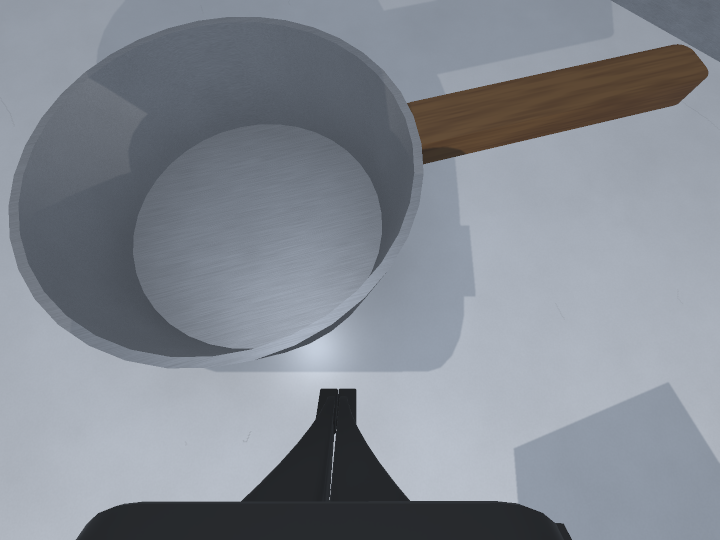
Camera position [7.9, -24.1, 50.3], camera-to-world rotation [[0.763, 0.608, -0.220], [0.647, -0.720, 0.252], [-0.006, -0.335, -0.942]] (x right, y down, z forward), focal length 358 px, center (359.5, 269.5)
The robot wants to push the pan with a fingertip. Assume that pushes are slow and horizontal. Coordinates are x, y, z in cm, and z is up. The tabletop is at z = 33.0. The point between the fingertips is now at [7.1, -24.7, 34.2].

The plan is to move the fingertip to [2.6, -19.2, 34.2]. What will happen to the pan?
It slides, and turns counterclockwise by about 20° (seen from above).

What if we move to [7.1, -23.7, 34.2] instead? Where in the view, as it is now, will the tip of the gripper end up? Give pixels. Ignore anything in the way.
[354, 376]

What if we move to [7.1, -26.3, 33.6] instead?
[314, 425]
